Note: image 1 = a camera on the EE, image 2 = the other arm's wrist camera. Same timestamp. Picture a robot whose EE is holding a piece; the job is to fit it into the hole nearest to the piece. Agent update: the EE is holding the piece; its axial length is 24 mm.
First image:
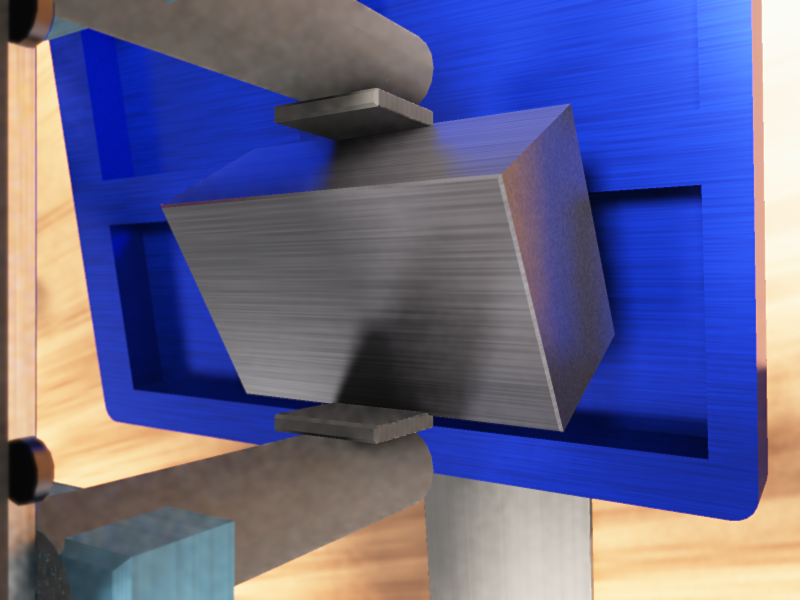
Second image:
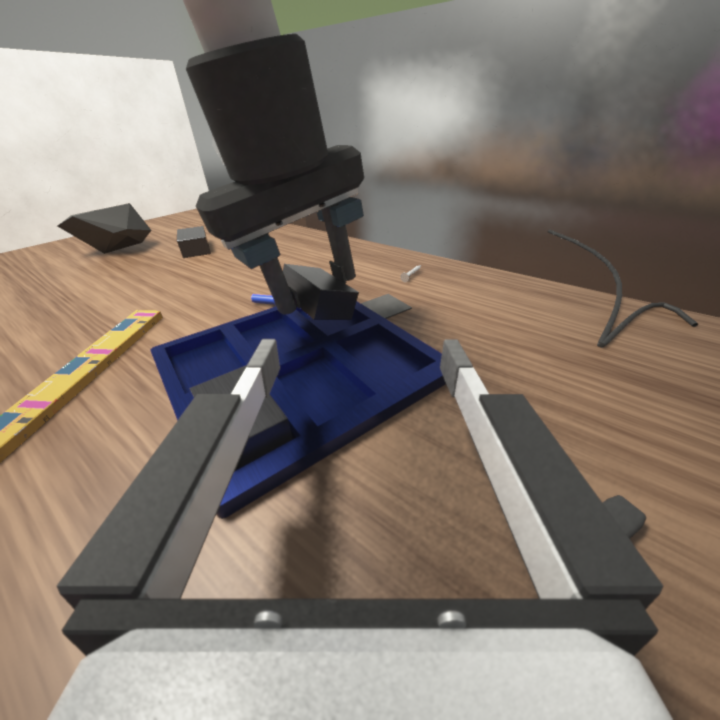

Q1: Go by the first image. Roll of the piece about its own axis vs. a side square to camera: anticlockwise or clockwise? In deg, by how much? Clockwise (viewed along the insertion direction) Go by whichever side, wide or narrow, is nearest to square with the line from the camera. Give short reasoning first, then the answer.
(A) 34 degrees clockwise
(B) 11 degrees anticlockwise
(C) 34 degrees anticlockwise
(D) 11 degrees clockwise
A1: Across its leading end, its midline runs from x=390, y=128 to x=450, y=326
Square to the camera, that would run from x=345, y=153 to x=498, y=312
So it's rolled about 34° clockwise
Answer: A
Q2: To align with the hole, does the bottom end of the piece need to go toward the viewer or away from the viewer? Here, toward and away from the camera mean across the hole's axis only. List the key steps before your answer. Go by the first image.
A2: The first image: leading end at x=422, y=233, hole at x=510, y=320
The second image: leading end at x=314, y=305, hole at x=328, y=311
Let g be the gap along the axis, d the offset away from the first image's camera, and s the offset downward in the first image
s ≈ -19.2 mm
In the first image it looks 6.4 mm out along the axis: 0.46 g + 0.88 d + 0.14 s = 6.4
In the second image it looks 6.4 mm out along the axis: 0.87 g - 0.33 d + 0.35 s = 6.4
Solving: g = 15.9 mm, d = 2.0 mm
Answer: Toward
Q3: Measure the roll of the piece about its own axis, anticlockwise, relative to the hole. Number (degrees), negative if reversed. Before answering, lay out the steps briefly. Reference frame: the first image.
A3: Across its leading end, its midline runs from x=390, y=128 to x=450, y=326
Matched to the hole, that would run from x=391, y=128 to x=449, y=326
So it's rolled about 1° anticlockwise
Answer: 1
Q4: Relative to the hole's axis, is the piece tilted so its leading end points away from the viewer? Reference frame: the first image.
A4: No
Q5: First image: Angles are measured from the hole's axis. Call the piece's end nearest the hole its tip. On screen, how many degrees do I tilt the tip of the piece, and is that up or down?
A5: 19°, down
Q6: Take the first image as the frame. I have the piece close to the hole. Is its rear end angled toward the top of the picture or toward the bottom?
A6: Bottom
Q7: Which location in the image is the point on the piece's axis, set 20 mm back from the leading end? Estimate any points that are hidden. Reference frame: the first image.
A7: x=359, y=295
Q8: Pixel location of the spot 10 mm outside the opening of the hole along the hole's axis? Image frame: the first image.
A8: x=486, y=332
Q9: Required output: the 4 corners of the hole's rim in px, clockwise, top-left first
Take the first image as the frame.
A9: x=351, y=208, x=701, y=184, x=708, y=459, x=371, y=418
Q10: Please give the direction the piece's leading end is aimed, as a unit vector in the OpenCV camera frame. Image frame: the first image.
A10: [0.50, -0.51, 0.70]
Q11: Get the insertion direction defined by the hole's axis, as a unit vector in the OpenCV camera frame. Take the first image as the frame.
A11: [0.54, -0.18, 0.82]
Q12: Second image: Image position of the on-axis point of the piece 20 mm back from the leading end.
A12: x=319, y=282
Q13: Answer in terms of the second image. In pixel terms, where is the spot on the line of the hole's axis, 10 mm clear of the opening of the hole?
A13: x=328, y=301
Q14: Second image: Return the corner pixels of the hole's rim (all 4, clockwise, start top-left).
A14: x=290, y=305, x=329, y=292, x=370, y=318, x=327, y=335
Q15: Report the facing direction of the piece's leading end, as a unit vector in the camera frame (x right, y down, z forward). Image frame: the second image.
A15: [-0.28, 0.86, 0.43]
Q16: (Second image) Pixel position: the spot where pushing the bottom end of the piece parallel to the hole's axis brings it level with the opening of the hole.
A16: x=316, y=321
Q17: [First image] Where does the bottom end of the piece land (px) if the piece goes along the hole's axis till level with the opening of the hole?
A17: x=466, y=224
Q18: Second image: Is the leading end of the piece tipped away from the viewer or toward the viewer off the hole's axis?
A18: Toward
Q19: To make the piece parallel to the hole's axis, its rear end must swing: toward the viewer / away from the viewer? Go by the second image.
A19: Toward
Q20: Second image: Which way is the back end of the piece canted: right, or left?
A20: It's canted right.
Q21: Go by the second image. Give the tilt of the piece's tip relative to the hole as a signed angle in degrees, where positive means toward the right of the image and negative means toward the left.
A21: -19°
